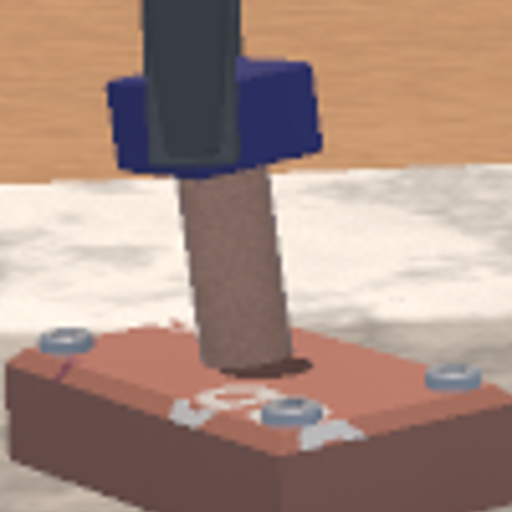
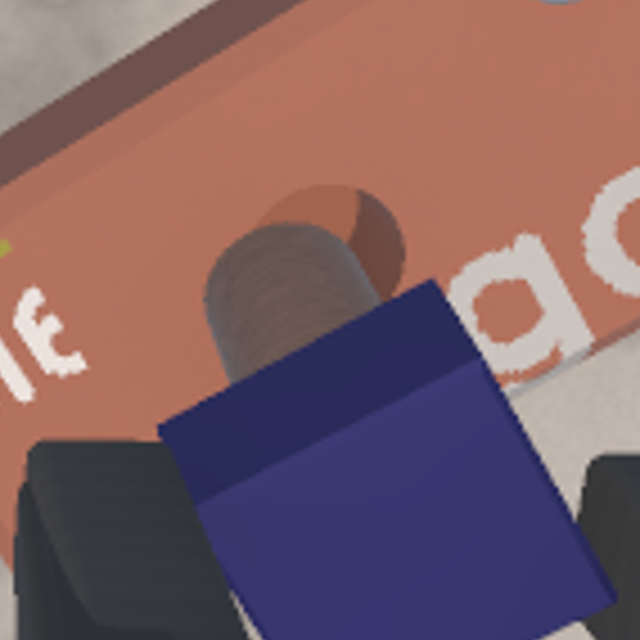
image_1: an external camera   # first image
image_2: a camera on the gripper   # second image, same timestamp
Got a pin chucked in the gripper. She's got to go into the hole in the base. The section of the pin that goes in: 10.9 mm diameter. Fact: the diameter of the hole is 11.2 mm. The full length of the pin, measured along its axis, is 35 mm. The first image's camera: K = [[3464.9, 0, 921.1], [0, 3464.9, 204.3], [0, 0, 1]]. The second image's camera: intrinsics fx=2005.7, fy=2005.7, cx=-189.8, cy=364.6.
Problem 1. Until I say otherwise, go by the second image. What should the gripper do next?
Tilt the pin's tail end 5° toward the top of the picture, pivoting on its tip. Shift the pin 2.7 mm to the right and 2.2 mm toward the top of the picture. Then guide it straight in.
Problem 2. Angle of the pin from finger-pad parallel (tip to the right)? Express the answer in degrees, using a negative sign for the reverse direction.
1
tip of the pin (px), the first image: (247, 357)
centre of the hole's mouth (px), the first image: (266, 367)
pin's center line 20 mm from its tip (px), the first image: (225, 193)
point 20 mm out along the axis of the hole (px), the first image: (259, 202)
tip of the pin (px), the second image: (283, 295)
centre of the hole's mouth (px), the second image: (323, 262)
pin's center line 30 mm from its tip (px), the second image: (384, 517)
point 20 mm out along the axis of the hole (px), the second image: (404, 366)
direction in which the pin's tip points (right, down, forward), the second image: [0.03, -0.44, 0.90]
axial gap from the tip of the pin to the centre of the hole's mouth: 0.7 mm
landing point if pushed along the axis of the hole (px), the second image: (281, 292)
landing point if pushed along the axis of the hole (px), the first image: (247, 362)
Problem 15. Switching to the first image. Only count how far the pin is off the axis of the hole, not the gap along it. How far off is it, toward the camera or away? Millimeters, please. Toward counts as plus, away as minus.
-2.7 mm
